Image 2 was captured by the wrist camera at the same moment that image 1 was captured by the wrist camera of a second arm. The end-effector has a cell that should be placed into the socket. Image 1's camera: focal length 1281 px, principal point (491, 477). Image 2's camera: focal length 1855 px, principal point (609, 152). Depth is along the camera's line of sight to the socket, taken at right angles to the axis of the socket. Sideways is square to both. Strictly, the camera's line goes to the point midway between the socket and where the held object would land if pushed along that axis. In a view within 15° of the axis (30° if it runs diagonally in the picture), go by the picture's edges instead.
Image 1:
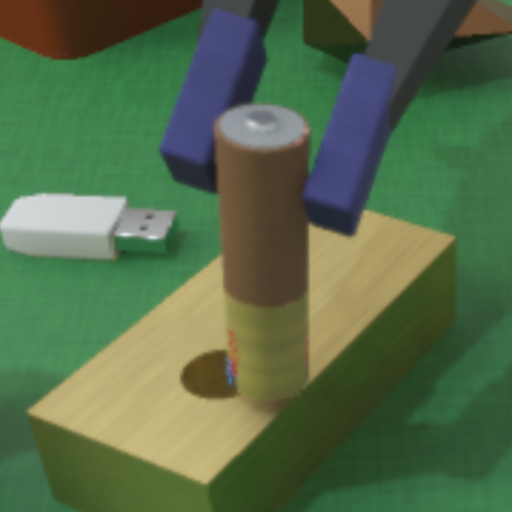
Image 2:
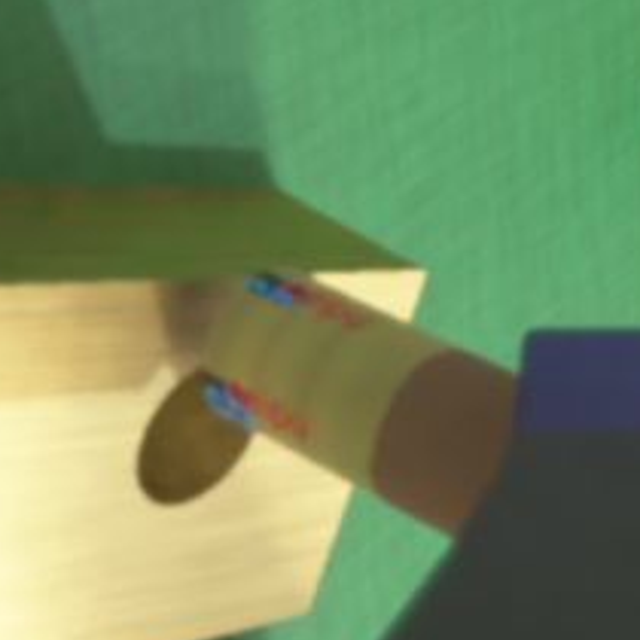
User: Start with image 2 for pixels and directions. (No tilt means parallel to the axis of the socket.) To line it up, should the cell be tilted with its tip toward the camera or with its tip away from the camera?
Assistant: Tilt it 3° with its tip toward the camera.

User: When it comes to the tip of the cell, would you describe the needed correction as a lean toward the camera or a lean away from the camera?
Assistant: Toward

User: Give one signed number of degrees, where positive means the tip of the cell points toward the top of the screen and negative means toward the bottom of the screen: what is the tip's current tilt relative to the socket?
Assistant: -4

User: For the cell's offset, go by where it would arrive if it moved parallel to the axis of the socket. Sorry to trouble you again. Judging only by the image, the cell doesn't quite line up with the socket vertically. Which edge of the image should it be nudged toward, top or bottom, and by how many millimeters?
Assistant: Bottom, 10 mm

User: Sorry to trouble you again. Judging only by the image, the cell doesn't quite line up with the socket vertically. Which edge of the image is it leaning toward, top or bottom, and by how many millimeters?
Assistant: Top, 10 mm
